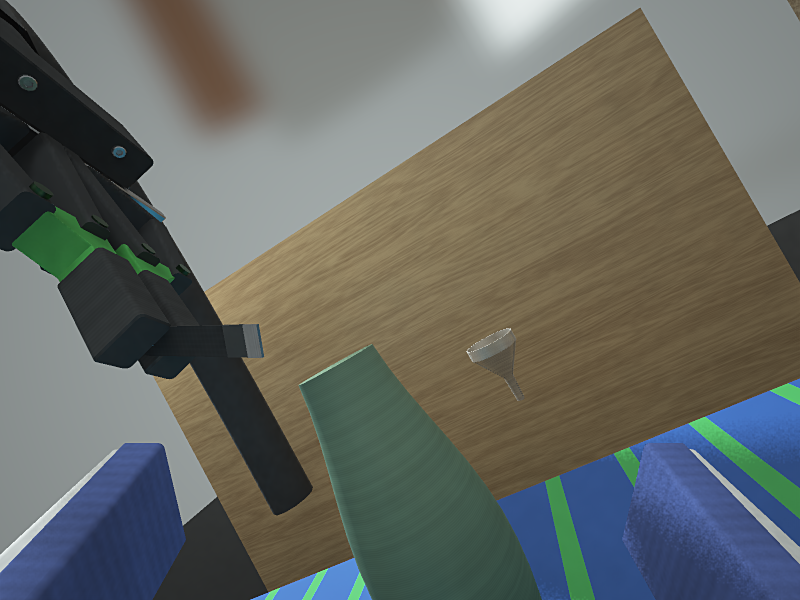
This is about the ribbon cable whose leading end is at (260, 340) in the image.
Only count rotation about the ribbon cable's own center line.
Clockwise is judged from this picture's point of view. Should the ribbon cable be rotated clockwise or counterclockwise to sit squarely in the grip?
clockwise
